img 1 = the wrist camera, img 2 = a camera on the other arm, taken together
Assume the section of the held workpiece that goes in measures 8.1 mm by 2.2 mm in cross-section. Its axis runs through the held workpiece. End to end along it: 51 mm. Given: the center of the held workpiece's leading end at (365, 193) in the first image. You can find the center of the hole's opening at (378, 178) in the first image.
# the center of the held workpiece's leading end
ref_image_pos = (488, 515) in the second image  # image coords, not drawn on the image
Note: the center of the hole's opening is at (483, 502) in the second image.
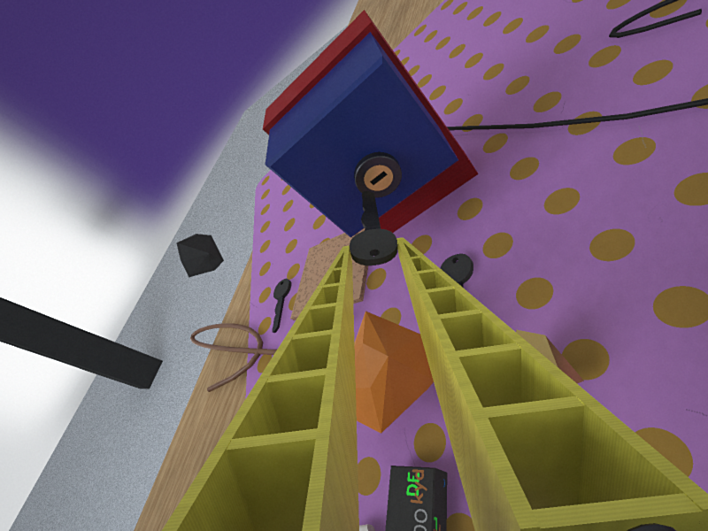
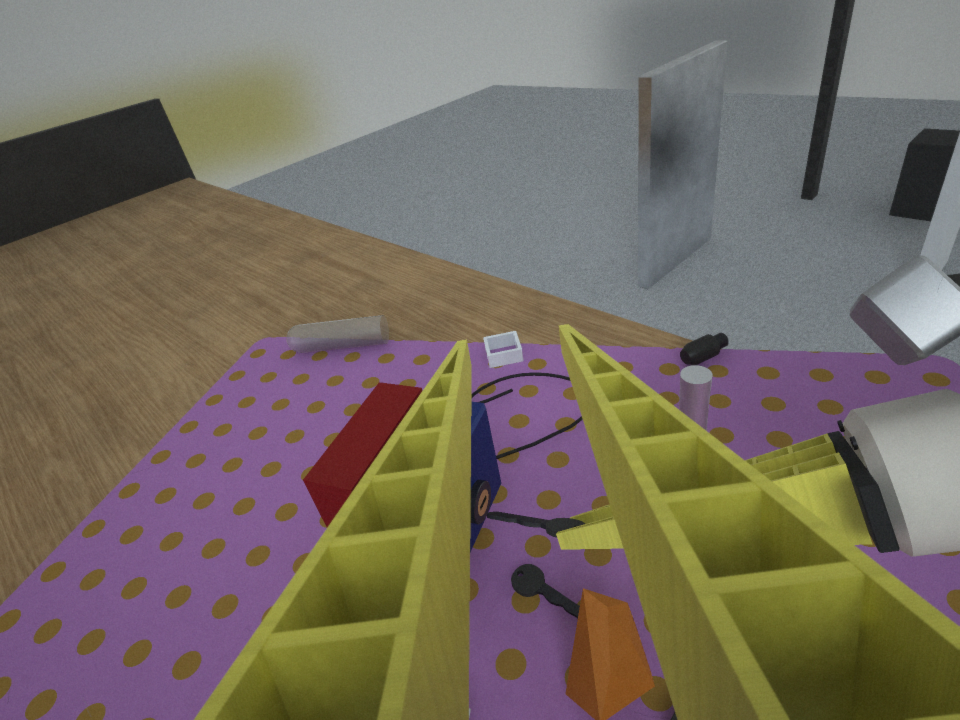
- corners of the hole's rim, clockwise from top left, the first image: (369, 181), (383, 170), (387, 174), (373, 185)
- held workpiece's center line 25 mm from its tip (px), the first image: (370, 222)
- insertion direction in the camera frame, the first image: [-0.10, -0.69, 0.72]
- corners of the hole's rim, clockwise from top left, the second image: (485, 494), (486, 498), (480, 510), (479, 507)
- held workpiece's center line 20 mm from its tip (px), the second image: (524, 521)
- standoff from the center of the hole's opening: 6.1 mm
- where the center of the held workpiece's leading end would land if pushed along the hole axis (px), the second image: (477, 512)
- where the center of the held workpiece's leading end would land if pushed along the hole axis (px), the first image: (364, 186)
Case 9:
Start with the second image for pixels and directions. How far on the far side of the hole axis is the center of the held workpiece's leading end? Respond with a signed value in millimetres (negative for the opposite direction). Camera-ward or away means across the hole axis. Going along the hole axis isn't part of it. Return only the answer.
-5.8
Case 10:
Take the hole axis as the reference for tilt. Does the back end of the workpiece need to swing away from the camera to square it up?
Yes
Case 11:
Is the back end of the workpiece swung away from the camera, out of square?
No
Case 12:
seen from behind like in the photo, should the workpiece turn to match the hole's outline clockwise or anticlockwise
anticlockwise
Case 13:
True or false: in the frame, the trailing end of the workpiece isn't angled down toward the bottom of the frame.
True
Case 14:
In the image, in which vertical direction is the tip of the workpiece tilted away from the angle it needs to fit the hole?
Down
